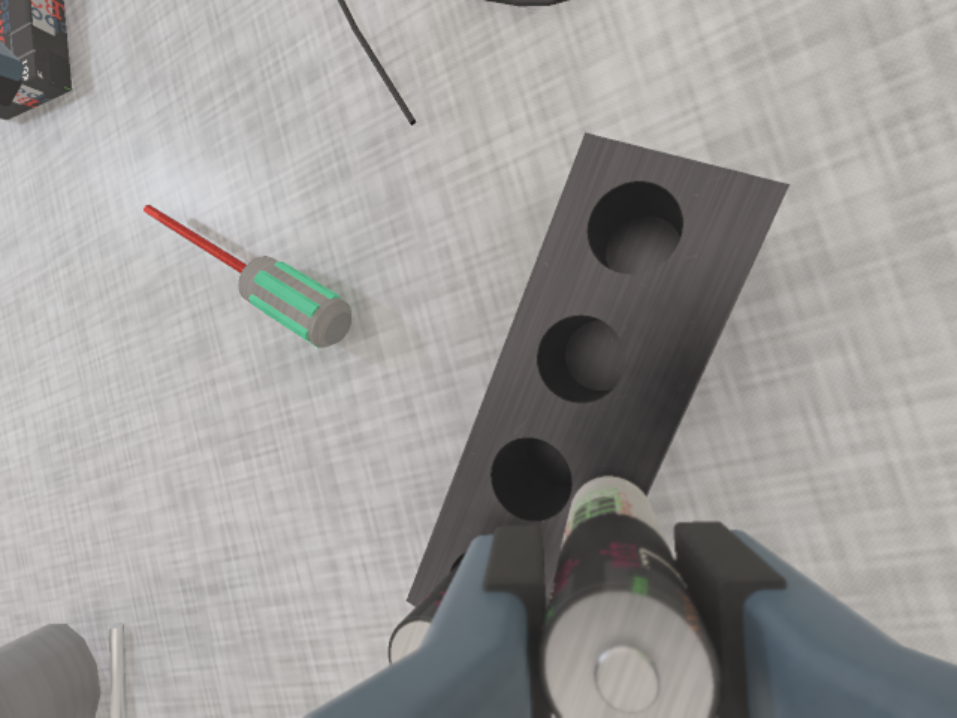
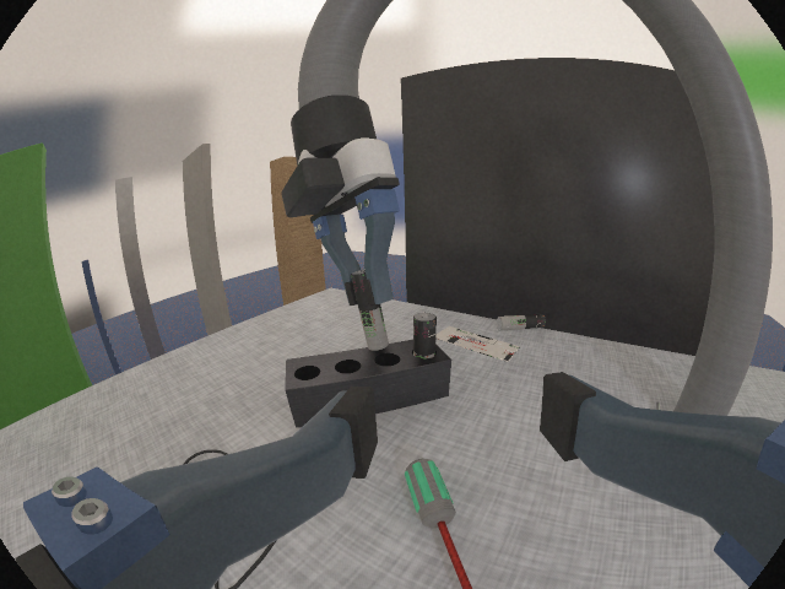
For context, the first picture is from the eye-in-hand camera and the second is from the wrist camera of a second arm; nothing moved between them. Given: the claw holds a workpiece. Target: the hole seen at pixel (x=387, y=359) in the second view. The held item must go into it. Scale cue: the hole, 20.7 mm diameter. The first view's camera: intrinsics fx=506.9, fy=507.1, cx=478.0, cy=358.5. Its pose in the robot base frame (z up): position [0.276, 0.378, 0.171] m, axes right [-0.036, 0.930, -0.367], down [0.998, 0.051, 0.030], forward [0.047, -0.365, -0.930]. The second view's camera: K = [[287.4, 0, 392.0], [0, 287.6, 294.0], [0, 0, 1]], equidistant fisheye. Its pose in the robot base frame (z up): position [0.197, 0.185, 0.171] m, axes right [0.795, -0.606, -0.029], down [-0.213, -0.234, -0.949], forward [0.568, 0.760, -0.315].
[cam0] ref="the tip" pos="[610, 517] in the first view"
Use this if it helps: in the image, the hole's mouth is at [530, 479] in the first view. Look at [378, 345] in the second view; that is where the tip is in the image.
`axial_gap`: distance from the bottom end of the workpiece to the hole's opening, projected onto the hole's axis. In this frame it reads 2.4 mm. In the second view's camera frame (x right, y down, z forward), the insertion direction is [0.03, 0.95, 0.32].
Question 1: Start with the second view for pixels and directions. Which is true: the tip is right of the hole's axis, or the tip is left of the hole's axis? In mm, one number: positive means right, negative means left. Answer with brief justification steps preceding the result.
Tip at [378, 345], hole at [387, 359]
Gap along the axis ≈ 2.4 mm
Pushed straight in, it lands at [378, 348]
Its miss has a component of 8.2 px left
Scale that way ≈ 1.21 px/mm
Offset = 8.2 / 1.21 = 6.8 mm
Final answer: -6.8
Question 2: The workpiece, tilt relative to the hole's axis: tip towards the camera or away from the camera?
towards
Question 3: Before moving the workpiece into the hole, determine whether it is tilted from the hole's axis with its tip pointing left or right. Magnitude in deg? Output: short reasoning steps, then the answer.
Tip at [378, 345]
50 mm back along its center line: [365, 289]
If it were straight, that would be at [375, 289]
The difference has a component of 9.7 px left
At about 1.26 px/mm, that's 9.7 / 1.26 = 7.7 mm
Its tail end leans asin(7.7 / 50) = 9° that way, so its tip points right
Final answer: right, 9 deg
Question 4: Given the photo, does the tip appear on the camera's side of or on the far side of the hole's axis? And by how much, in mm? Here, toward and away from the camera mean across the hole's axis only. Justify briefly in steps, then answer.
The second view: tip at [378, 345], hole at [387, 359]
The first view: tip at [610, 517], hole at [530, 479]
Let g be the gap along the axis, d the offset away from the second view's camera, and s the offset to the right in the second view
s ≈ -6.8 mm
In the second view it looks 12.0 mm out along the axis: 0.85 g + 0.52 d + 0.01 s = 12.0
In the first view it looks 18.2 mm across the axis (down is positive): 0.99 d + 0.15 s = 18.2
Solving: g = 2.3 mm, d = 19.4 mm
Final answer: far side, 19.4 mm
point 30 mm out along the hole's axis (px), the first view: [487, 519]
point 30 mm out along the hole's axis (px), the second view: [385, 325]
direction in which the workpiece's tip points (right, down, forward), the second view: [0.19, 0.95, 0.26]
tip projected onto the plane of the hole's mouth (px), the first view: [612, 513]
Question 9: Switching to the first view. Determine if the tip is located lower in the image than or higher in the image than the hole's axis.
lower
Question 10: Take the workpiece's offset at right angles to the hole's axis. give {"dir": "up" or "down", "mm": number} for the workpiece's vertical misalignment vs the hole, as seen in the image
{"dir": "down", "mm": 6.0}
